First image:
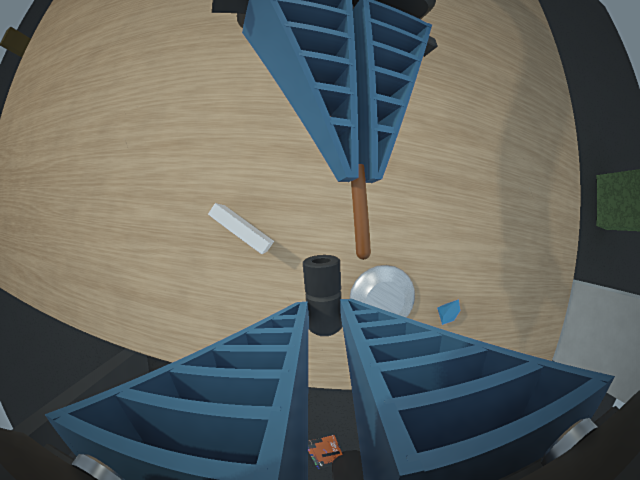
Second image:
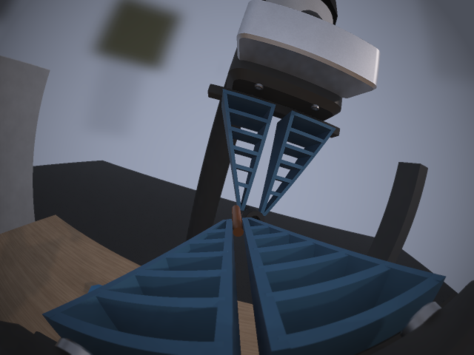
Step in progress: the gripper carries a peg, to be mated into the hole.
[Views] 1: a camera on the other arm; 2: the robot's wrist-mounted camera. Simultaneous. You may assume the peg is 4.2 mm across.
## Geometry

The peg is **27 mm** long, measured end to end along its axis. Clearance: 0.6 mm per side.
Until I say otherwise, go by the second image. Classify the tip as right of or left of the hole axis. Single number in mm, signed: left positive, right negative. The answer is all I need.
10.3
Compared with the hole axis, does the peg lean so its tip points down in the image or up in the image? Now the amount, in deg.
up, 14 degrees
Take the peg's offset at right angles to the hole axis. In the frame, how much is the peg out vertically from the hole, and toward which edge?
7.5 mm, toward the top edge
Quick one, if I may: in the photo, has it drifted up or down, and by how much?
Up, 7.5 mm
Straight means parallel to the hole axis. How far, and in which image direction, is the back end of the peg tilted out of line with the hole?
4° to the left
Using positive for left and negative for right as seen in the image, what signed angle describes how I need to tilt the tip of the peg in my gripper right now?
4°
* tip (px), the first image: x=363, y=259
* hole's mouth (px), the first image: x=321, y=260
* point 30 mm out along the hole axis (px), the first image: x=314, y=155
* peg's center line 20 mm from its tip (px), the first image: x=358, y=188
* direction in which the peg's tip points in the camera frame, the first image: [0.06, 1.00, 0.00]
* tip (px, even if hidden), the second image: x=235, y=207
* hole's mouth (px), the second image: x=254, y=221
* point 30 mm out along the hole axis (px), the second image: x=270, y=235
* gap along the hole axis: 0.7 mm
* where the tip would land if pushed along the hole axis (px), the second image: x=235, y=207
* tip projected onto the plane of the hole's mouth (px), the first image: x=363, y=262
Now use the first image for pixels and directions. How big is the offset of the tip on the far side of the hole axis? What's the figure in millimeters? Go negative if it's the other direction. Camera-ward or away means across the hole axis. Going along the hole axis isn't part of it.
-3.5
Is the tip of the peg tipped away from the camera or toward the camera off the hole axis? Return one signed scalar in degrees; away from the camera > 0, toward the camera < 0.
-14
